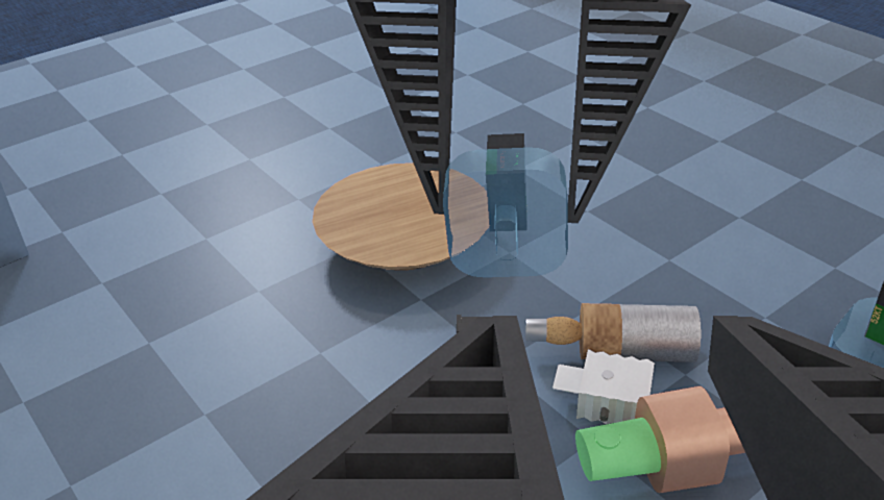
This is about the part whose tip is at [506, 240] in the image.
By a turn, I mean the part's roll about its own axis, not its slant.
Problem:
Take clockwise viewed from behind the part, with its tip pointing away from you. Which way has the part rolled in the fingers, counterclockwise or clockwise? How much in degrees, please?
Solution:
Clockwise, 4°
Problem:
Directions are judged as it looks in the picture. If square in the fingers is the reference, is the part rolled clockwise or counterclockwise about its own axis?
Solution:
Counterclockwise
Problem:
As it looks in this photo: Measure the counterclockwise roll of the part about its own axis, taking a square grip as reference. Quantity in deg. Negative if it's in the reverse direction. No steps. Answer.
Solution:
4
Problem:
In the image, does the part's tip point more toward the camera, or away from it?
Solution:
Toward
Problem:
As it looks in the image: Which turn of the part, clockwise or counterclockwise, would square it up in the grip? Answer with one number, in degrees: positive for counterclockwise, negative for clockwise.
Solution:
-4
